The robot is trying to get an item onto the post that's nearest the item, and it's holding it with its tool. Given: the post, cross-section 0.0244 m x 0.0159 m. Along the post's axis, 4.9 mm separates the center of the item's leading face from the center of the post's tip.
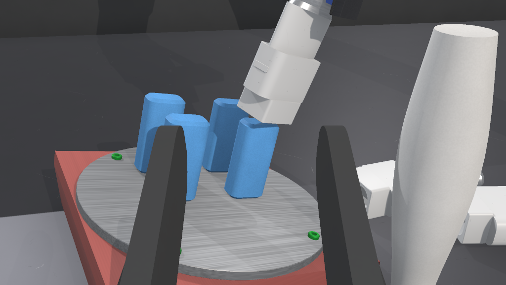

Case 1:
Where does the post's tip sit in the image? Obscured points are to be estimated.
[260, 121]
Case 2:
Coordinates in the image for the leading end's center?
[264, 115]
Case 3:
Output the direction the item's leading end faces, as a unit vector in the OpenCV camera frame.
[-0.39, 0.87, 0.30]
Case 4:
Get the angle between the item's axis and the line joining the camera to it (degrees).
76 degrees
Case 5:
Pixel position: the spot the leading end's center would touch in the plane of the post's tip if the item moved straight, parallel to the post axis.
[262, 123]
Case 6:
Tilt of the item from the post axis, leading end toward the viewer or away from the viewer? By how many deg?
toward, 1 degree
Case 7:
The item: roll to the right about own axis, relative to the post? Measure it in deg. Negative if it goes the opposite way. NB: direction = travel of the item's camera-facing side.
18
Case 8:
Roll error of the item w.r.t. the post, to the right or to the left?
right
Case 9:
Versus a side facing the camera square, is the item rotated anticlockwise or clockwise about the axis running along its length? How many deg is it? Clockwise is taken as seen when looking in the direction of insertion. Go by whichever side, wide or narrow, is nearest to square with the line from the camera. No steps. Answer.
clockwise, 34 degrees
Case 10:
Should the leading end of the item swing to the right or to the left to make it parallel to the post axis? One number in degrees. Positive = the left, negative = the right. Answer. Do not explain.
-10
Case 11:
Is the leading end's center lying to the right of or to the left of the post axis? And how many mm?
right, 1.6 mm
